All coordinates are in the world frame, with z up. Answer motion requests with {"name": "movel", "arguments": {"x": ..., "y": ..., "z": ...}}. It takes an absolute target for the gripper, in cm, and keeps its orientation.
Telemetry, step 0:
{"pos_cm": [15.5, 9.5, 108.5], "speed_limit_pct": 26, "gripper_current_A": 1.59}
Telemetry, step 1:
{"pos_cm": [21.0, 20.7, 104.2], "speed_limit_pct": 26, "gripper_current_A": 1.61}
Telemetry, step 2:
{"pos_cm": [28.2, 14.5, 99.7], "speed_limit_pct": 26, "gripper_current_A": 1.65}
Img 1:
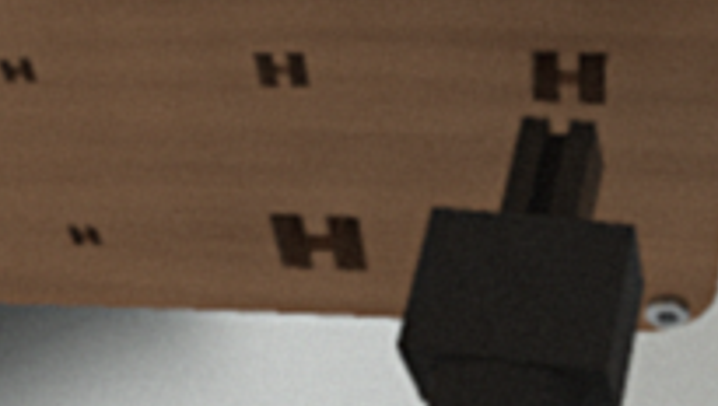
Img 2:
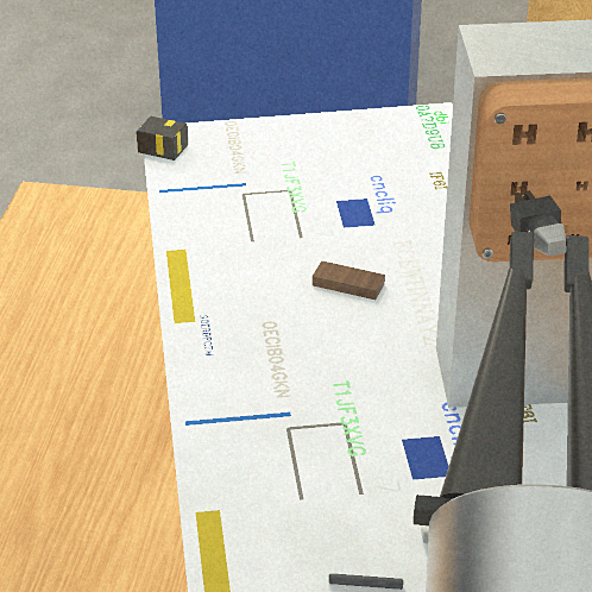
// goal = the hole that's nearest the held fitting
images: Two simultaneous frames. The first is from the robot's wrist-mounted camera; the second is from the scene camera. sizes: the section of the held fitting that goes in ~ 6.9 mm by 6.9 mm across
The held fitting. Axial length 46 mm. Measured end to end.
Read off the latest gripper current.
1.65 A

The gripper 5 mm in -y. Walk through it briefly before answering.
Now at [28.2, 14.5, 99.7]
Move by [0.0, -0.5, 0.0]
x: 28.2 + 0.0 = 28.2
y: 14.5 - 0.5 = 14.0
z: 99.7 + 0.0 = 99.7
Final answer: {"name": "movel", "arguments": {"x": 28.2, "y": 14.0, "z": 99.7}}

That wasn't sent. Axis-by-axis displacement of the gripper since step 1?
[7.2, -6.2, -4.5]
